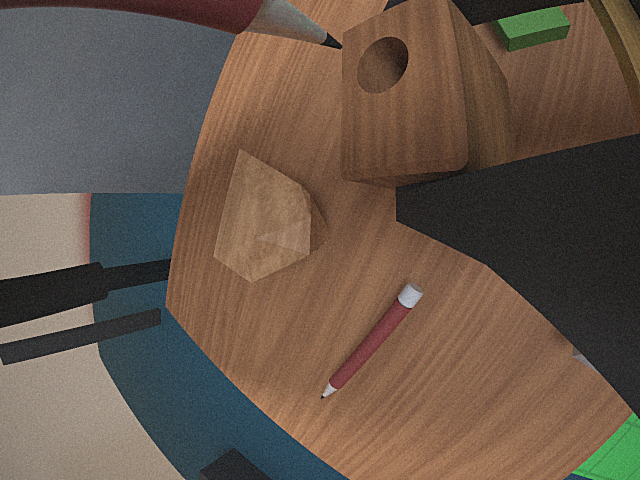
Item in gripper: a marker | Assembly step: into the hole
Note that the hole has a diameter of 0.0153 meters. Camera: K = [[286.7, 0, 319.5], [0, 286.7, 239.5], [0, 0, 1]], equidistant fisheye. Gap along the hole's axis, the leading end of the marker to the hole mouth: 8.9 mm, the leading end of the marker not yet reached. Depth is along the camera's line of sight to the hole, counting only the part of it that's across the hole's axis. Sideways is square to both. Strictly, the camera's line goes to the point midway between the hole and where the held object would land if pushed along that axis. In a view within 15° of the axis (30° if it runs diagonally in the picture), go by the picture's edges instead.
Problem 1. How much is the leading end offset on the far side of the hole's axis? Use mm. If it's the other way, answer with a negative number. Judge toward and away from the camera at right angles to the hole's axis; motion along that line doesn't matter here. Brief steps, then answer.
Leading end at (340, 47), hole at (381, 64)
Gap along the axis ≈ 8.9 mm
Pushed straight in, it lands at (367, 62)
Its miss has a component of 12.5 px further from the camera
Scale that way ≈ 2.8 px/mm
Offset = 12.5 / 2.8 = 4.5 mm
Final answer: 4.5

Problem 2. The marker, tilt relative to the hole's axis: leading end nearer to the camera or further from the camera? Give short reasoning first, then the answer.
Leading end at (340, 47)
20 mm back along its center line: (264, 12)
If it were straight, that would be at (261, 11)
The difference has a component of 3.3 px nearer to the camera
At about 1.64 px/mm, that's 3.3 / 1.64 = 2.0 mm
Its back end leans asin(2.0 / 20) = 6° that way, so its leading end points further from the camera
Final answer: Further
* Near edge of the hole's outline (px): (401, 77)
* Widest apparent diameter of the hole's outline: 62 px
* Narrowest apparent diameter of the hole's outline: 45 px
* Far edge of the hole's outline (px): (363, 53)
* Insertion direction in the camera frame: [0.77, -0.01, 0.64]
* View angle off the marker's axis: 50°
